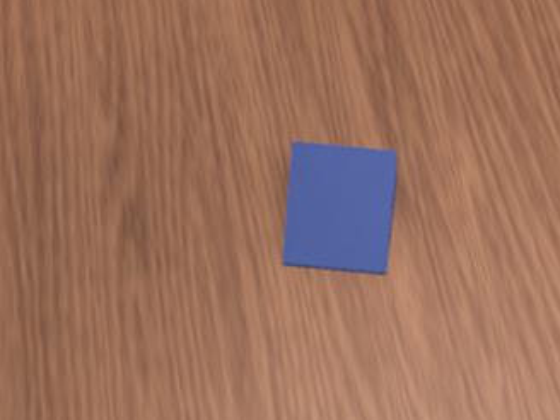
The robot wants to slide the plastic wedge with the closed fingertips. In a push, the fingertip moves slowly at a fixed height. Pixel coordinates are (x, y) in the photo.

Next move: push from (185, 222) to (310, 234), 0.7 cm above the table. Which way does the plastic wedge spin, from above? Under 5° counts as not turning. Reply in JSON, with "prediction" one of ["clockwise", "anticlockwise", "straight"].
{"prediction": "anticlockwise"}
